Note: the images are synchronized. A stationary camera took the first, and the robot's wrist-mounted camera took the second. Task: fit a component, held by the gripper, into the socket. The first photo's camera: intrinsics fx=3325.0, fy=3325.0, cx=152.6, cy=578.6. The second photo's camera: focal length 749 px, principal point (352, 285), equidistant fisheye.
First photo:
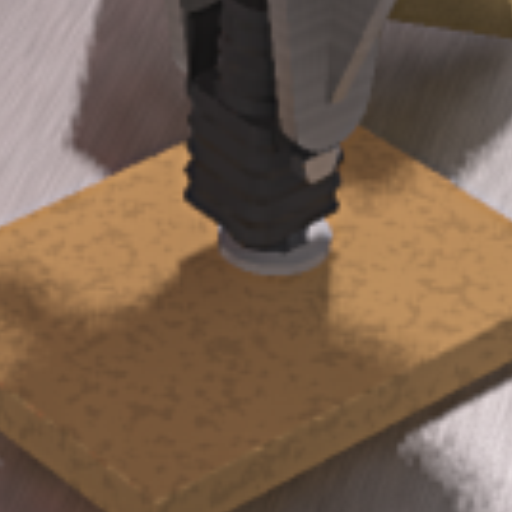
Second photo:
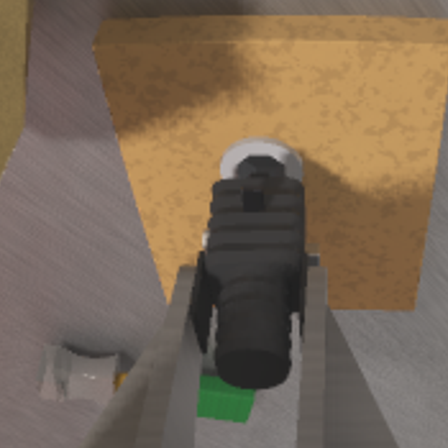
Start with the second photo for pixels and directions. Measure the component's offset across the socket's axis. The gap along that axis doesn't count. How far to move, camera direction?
3.2 mm toward the camera.
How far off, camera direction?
3.2 mm too far from the camera.
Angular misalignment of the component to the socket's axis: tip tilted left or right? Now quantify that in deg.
3 deg left
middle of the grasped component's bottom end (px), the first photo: (258, 233)
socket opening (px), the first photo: (274, 233)
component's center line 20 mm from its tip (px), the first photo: (266, 128)
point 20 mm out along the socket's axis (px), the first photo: (278, 126)
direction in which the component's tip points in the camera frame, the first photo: [-0.04, 0.74, 0.67]
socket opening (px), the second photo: (261, 172)
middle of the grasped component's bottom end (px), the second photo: (261, 186)
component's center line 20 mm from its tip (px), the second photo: (257, 259)
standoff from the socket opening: 1.4 mm
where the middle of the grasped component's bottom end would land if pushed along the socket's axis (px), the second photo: (261, 182)
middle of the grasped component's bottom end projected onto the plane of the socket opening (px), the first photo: (258, 240)
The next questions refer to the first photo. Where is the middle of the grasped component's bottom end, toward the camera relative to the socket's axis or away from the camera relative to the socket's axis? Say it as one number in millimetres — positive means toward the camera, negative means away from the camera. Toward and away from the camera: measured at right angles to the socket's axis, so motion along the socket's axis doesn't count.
+2.1
